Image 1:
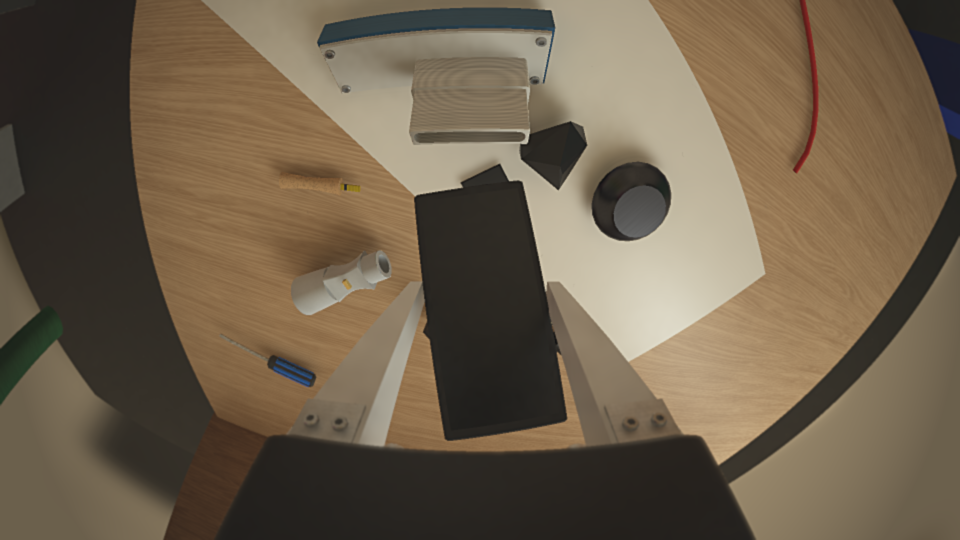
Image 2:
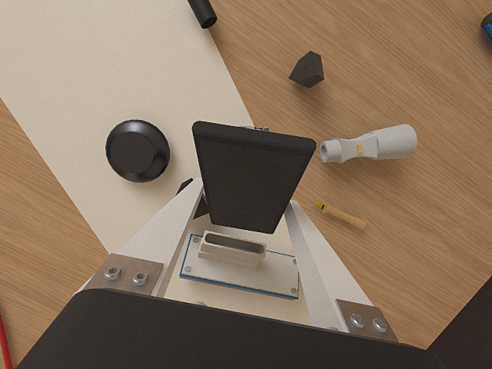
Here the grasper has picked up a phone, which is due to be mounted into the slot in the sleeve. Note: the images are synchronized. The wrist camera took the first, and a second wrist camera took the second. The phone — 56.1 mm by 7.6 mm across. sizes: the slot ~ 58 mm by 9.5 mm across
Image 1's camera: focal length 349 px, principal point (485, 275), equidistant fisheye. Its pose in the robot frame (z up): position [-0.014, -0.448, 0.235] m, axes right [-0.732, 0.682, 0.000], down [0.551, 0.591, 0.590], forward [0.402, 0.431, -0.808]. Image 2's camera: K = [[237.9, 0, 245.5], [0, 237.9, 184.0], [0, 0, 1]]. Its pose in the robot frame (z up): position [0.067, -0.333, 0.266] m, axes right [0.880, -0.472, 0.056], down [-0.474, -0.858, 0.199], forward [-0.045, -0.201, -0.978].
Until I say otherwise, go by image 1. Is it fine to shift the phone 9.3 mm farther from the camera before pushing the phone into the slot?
No. That move goes the wrong way. Tilt the phone's tail end 9 degrees left, pivoting on its tip. Shift the phone 9.3 mm closer to the camera. Then push it straight in.
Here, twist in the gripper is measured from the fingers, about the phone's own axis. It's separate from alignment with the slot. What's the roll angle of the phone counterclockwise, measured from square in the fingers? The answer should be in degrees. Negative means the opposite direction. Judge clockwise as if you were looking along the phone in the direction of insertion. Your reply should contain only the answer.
0
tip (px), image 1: (468, 189)
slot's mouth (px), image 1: (469, 136)
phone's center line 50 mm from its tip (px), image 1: (483, 284)
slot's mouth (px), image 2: (235, 243)
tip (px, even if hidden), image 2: (242, 225)
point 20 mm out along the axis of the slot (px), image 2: (238, 237)
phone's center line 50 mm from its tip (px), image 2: (245, 201)
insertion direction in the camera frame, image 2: [-0.21, 0.47, 0.86]
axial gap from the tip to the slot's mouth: 26.5 mm
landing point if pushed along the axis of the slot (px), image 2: (237, 234)
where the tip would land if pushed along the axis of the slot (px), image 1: (469, 146)
